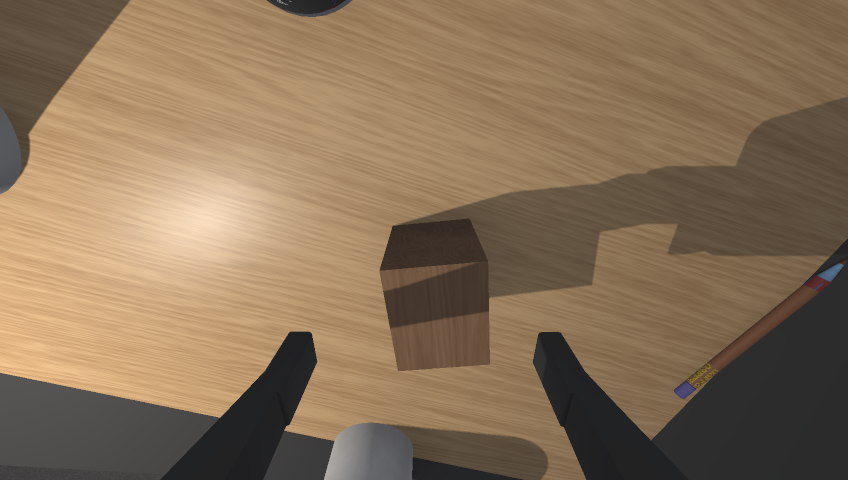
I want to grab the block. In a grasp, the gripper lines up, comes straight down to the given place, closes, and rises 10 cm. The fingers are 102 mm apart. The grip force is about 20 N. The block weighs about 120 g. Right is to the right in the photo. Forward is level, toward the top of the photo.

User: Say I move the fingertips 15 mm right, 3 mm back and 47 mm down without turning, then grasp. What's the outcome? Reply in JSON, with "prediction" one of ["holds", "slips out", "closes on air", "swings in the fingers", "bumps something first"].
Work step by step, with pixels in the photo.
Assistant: Open fingertips: (366, 295) and (532, 295)
Their height above the table: 30 mm
Way in: clear.
The fingers overlap it by 31 mm from their tips.
Width at the pads: 52 mm
Once gripped, the pads press on it about 5° from head-on.
Weight: about 120 g
Center of mass: (436, 288), 6 mm horizontally from the middle of where it's gripped
The pads can hold that.
Answer: {"prediction": "holds"}

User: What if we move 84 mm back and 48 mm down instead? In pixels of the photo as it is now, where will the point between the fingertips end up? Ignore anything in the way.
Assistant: (424, 388)

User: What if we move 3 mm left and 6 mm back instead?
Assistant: (419, 358)
